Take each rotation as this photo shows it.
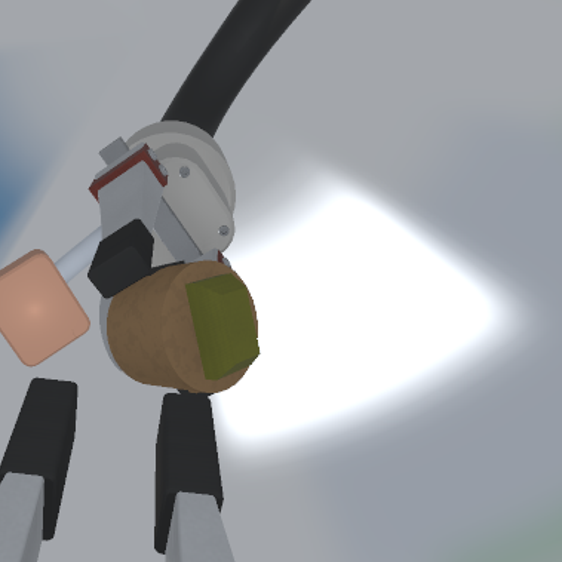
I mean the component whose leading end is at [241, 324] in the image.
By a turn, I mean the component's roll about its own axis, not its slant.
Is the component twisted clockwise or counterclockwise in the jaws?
clockwise
